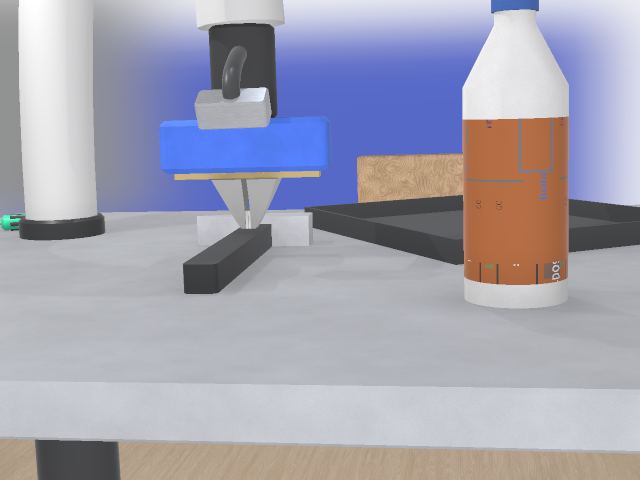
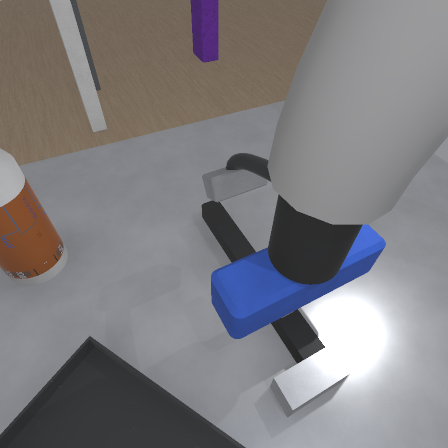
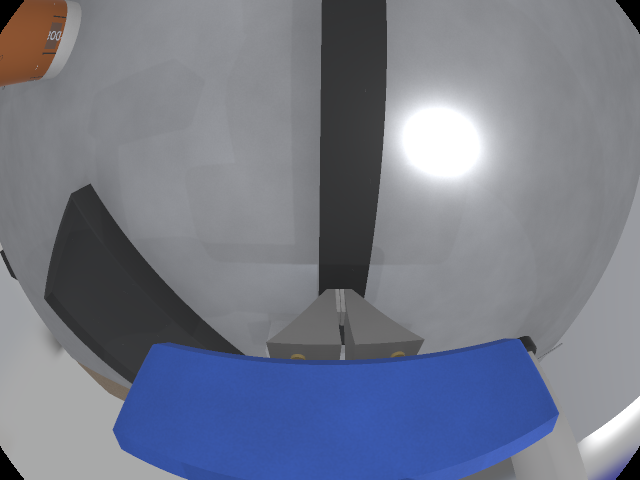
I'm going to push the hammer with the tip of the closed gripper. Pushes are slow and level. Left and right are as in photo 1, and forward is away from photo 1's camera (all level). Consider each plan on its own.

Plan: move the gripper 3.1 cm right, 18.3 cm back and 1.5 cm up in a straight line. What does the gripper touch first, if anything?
Nothing

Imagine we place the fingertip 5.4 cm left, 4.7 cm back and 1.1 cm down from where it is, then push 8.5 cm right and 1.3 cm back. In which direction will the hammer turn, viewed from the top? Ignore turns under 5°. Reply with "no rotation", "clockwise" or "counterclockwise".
counterclockwise

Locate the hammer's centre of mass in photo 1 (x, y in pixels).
(261, 232)

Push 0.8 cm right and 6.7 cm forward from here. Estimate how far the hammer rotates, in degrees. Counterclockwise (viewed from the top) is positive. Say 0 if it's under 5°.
0

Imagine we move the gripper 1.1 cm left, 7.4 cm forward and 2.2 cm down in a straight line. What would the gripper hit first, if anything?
The hammer

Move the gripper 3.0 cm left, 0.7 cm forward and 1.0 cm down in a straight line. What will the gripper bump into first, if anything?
The hammer

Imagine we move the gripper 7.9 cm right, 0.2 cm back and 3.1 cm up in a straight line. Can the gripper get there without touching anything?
Yes.

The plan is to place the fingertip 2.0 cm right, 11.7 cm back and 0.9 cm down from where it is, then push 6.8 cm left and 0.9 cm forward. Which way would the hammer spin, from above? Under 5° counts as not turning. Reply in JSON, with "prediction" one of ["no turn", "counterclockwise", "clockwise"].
{"prediction": "clockwise"}

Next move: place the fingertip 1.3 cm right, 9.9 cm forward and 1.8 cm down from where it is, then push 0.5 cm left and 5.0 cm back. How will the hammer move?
It slides along with almost no turn.

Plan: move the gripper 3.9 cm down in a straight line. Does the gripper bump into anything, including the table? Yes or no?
Yes

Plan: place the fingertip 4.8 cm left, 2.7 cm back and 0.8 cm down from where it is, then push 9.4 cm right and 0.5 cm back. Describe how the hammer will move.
It slides, and turns counterclockwise by about 40° (seen from above).

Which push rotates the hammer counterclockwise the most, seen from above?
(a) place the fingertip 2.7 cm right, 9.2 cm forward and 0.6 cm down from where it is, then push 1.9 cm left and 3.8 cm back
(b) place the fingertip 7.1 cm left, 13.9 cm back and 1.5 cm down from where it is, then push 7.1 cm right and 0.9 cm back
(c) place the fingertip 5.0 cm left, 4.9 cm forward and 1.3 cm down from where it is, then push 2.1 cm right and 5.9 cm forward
(b)

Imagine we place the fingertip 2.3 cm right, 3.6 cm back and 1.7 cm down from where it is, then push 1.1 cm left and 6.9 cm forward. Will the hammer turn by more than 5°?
Yes.

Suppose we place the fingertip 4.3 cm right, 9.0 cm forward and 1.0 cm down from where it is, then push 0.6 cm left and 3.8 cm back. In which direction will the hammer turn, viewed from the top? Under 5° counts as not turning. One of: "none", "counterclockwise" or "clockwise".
clockwise
